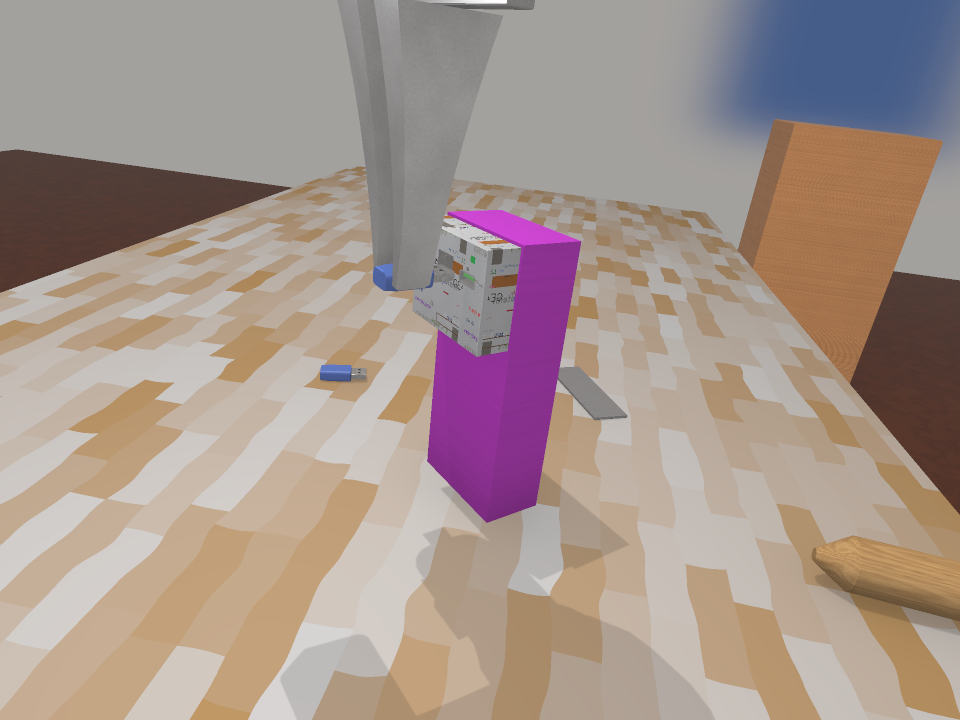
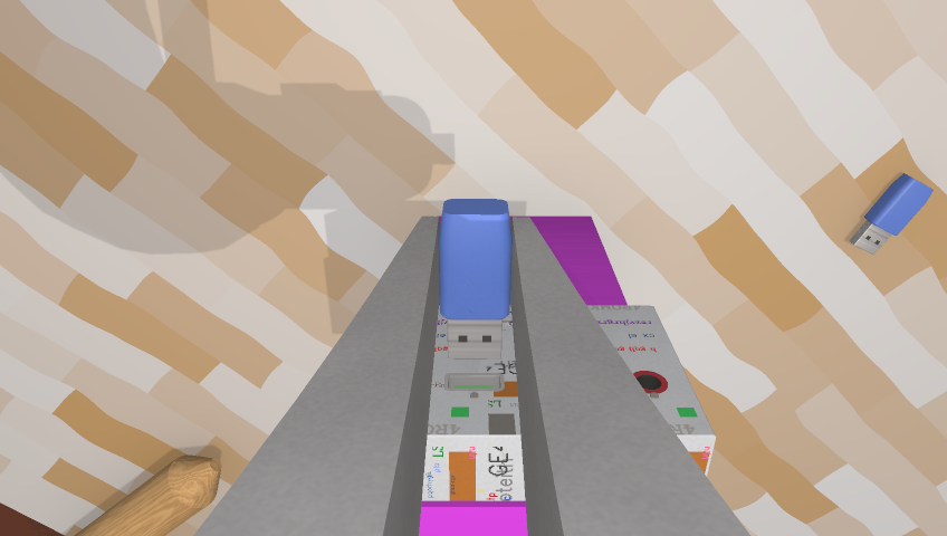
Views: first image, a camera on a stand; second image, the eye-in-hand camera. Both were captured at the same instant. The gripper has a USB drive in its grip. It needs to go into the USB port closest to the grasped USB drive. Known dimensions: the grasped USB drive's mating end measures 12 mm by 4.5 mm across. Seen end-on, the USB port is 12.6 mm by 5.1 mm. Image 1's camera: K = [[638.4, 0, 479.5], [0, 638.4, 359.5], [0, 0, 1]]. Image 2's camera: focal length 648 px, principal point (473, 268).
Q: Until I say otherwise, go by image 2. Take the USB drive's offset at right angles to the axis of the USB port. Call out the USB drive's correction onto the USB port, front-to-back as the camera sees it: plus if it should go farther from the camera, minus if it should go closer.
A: +5 mm

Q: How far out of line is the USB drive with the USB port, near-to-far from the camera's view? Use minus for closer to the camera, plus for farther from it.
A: -5 mm

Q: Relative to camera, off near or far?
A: Near
